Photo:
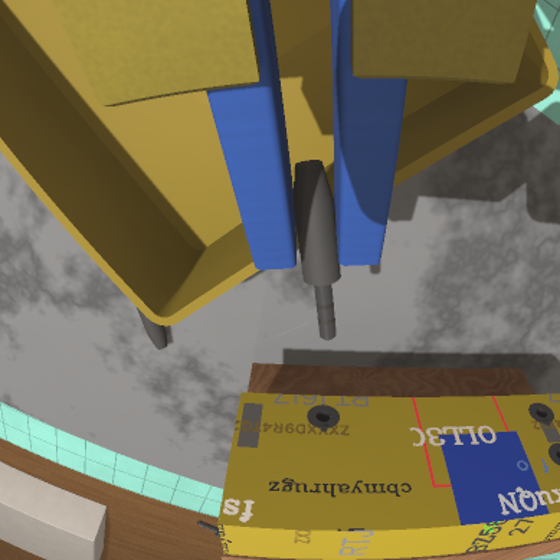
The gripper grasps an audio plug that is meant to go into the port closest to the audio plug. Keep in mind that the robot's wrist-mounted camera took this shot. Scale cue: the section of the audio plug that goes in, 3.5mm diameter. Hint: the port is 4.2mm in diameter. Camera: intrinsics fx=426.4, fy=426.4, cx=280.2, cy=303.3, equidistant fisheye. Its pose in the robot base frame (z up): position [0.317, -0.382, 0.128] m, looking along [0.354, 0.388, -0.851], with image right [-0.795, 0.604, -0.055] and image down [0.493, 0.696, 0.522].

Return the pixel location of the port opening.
(323, 416)

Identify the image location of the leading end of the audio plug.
(328, 336)

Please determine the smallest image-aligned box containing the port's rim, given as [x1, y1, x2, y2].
[316, 411, 330, 421]

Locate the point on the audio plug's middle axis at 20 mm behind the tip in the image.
(318, 248)

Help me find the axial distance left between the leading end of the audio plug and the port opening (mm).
37.6

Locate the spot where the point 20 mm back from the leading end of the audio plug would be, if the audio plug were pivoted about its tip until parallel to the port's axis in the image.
(335, 249)

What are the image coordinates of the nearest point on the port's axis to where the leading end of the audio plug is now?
(334, 305)

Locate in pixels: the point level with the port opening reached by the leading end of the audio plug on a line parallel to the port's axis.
(316, 450)

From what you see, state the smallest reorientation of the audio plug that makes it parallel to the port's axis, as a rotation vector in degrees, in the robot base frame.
[-1, 1, -9]

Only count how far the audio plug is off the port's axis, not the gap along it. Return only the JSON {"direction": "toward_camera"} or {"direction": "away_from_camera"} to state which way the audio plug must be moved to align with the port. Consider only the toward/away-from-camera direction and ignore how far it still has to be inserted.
{"direction": "away_from_camera"}

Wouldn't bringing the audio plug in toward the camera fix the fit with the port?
No

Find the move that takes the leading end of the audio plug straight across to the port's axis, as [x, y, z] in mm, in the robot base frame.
[-1.6, 1.2, -12.8]

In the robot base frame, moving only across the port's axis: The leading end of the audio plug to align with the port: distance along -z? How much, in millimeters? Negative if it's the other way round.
12.8

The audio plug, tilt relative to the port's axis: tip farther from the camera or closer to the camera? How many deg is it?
1° closer

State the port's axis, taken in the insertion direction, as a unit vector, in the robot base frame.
[0.61, 0.79, 0.00]
